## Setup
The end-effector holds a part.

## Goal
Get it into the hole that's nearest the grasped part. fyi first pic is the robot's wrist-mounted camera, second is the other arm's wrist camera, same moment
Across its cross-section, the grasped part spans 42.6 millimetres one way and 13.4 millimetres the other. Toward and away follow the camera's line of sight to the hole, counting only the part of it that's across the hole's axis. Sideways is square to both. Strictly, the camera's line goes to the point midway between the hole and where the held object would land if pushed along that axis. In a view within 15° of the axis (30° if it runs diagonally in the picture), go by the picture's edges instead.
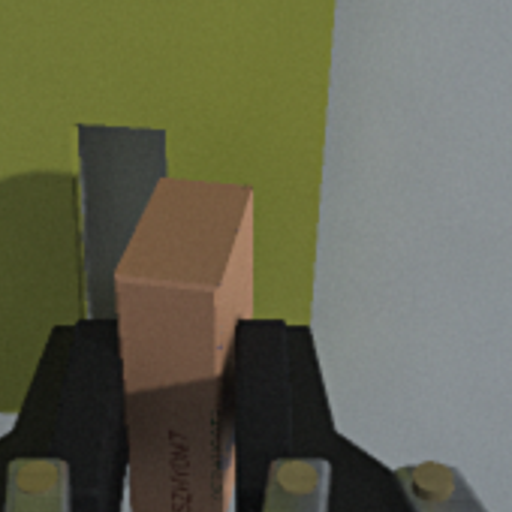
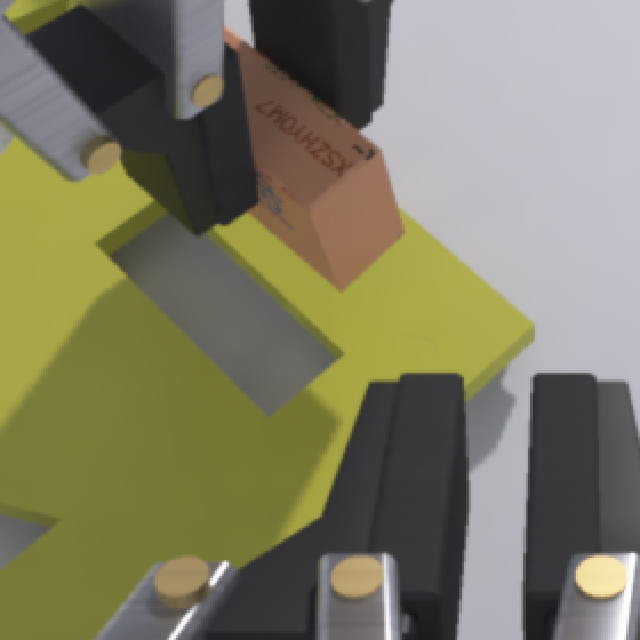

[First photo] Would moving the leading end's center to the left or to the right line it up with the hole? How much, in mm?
Left, 15.6 mm
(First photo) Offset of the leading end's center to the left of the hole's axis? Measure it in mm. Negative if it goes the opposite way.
-15.6
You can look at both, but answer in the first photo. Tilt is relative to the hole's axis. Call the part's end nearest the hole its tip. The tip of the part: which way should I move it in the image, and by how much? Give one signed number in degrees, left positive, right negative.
5°
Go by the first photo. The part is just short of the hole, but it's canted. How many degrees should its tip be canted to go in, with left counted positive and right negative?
+5°
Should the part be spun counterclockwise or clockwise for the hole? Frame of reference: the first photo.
Clockwise
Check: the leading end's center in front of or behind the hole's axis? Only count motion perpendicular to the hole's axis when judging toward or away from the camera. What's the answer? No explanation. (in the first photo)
In front
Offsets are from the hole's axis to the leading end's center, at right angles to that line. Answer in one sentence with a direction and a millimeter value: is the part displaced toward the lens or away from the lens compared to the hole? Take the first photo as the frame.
It is displaced 4.0 mm toward the lens.
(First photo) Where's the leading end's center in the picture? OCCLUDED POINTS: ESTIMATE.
[209, 299]
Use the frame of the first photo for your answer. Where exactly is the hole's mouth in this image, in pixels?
[121, 245]
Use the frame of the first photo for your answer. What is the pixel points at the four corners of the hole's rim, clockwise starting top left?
[69, 123], [166, 129], [167, 353], [81, 346]
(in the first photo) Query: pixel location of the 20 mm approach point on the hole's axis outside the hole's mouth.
[97, 321]
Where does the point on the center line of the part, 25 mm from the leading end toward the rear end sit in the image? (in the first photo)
[171, 413]
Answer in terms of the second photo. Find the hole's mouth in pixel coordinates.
[216, 297]
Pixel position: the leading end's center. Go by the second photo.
[280, 185]
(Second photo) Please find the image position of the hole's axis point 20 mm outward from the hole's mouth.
[192, 228]
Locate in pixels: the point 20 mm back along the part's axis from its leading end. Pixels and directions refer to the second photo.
[250, 114]
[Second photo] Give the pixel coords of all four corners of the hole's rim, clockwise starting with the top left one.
[94, 243], [170, 188], [345, 353], [268, 418]
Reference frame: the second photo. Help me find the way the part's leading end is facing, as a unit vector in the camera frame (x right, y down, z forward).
[0.04, 0.53, 0.85]
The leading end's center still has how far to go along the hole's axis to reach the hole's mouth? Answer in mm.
13.9 mm
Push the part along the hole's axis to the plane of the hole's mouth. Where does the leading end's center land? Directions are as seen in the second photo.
[292, 233]
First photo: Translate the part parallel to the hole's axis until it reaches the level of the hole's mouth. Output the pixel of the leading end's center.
[218, 247]
